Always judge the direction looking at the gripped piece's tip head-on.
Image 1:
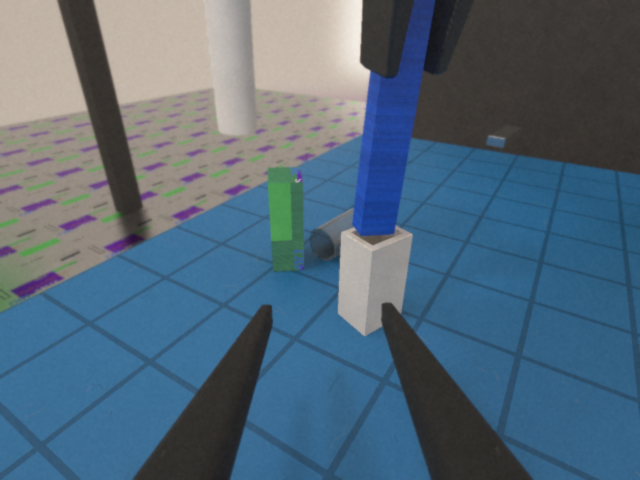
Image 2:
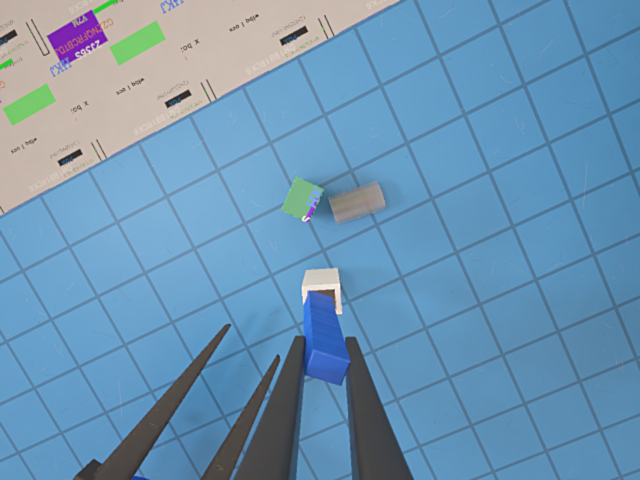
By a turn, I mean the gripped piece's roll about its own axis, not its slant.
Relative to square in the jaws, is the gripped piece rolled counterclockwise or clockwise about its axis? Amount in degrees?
counterclockwise, 18°
